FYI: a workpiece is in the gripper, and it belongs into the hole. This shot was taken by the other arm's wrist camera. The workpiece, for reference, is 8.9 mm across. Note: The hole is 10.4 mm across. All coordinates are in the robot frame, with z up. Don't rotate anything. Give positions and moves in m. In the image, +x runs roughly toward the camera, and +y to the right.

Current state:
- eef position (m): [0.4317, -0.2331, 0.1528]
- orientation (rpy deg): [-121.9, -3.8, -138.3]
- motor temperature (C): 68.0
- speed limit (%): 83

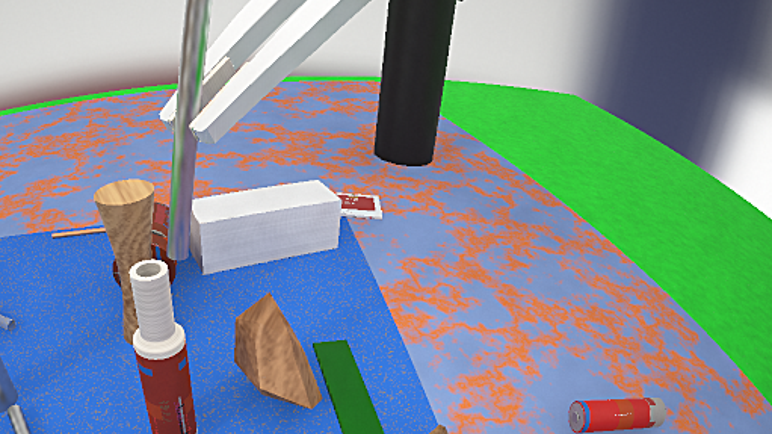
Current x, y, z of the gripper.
[0.4317, -0.2331, 0.1528]
